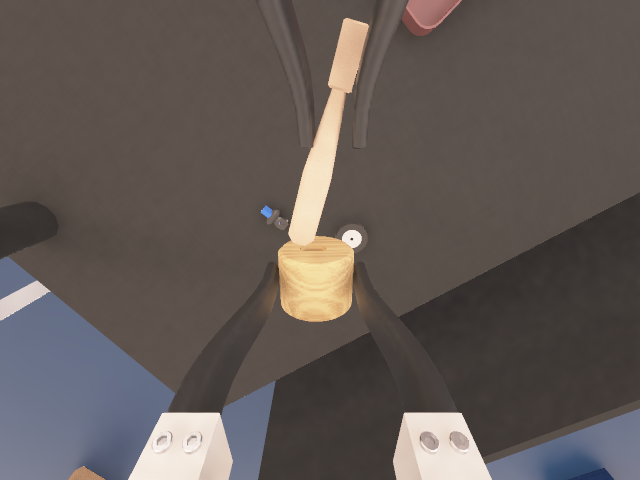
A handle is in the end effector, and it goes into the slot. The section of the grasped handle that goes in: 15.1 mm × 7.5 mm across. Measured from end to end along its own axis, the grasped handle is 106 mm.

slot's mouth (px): (313, 248)
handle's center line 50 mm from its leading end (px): (322, 156)
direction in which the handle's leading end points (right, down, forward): [-0.26, 0.87, 0.42]
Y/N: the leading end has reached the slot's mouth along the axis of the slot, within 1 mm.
no
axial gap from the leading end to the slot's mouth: 7.4 mm
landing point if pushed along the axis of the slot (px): (299, 254)
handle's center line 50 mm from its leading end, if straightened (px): (296, 152)
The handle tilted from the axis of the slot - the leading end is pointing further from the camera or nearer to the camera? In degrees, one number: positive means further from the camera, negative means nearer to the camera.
5
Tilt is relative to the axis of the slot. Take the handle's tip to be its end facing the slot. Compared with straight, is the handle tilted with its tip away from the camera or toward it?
It's tilted with its tip away from the camera.
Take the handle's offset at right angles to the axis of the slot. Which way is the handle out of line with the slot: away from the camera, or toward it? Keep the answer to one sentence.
It is out of line toward the camera.
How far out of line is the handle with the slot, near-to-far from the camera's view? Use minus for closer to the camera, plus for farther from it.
-8.9 mm
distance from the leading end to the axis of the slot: 12.0 mm
